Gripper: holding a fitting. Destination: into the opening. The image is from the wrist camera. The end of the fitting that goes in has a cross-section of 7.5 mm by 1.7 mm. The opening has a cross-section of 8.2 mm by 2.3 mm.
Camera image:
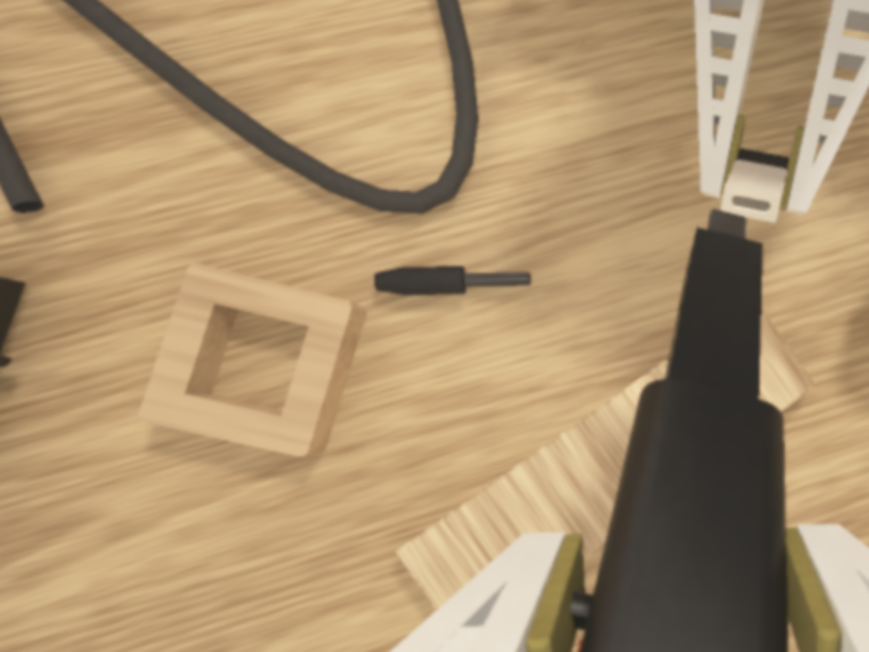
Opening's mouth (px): [750, 204]
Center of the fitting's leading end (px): [728, 215]
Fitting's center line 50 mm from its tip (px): [708, 393]
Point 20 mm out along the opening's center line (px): [737, 246]
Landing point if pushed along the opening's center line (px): [735, 196]
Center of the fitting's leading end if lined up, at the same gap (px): [744, 223]
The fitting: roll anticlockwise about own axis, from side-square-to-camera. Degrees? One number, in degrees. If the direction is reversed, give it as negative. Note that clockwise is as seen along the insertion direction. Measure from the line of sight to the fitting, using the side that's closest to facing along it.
-9
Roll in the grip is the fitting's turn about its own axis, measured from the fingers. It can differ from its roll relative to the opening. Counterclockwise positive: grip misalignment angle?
-13°
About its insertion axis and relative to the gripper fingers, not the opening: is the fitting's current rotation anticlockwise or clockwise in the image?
clockwise
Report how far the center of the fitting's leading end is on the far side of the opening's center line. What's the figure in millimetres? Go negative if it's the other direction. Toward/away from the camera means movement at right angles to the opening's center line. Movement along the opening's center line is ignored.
-0.5
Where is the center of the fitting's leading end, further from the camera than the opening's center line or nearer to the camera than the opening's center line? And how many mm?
Nearer, 0.5 mm
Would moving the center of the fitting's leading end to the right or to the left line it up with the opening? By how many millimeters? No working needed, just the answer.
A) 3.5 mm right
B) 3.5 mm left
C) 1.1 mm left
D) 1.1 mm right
A
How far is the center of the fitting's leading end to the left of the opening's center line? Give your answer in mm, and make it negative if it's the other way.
3.5
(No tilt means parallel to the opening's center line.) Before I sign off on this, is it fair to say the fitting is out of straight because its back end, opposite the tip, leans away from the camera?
Yes
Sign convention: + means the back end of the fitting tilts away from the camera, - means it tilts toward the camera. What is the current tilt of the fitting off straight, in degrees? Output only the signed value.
+3
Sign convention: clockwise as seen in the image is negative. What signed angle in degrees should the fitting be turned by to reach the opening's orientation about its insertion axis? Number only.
6
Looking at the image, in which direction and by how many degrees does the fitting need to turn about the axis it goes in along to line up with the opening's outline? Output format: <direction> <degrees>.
counterclockwise 6
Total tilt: 7°
